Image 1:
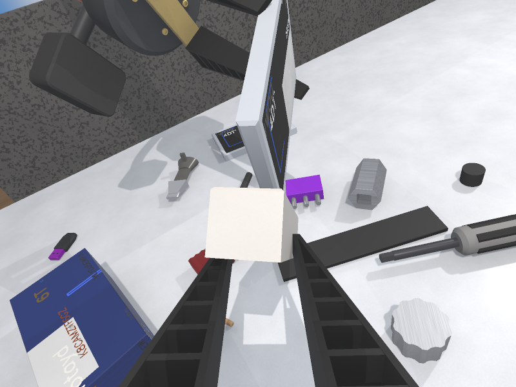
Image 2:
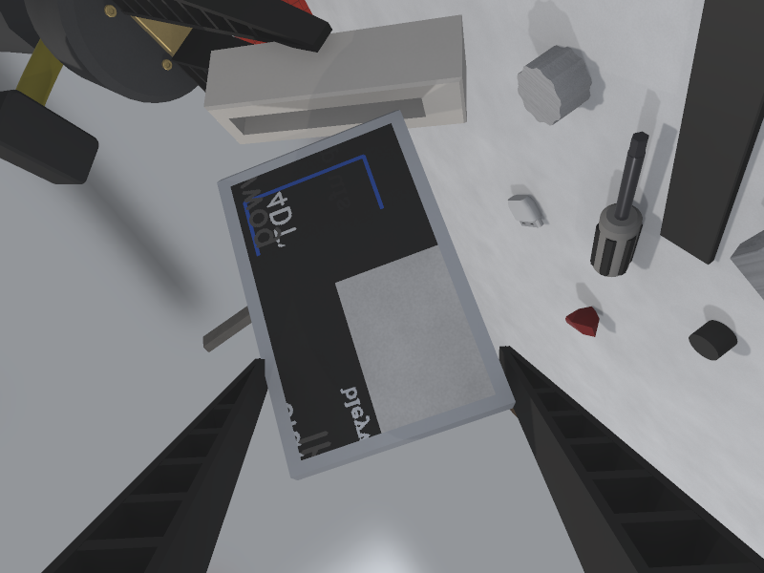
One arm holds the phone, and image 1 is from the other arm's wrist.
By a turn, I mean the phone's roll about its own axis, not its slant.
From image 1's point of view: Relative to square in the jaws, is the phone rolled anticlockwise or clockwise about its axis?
Clockwise
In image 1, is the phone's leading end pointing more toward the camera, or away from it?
Toward
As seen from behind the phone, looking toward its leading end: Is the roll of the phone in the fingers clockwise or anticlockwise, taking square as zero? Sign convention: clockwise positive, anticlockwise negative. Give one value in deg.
-9
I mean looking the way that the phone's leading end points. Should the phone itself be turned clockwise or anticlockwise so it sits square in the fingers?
Clockwise
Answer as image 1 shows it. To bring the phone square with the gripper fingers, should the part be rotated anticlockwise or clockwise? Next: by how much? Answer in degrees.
Anticlockwise, 9 deg
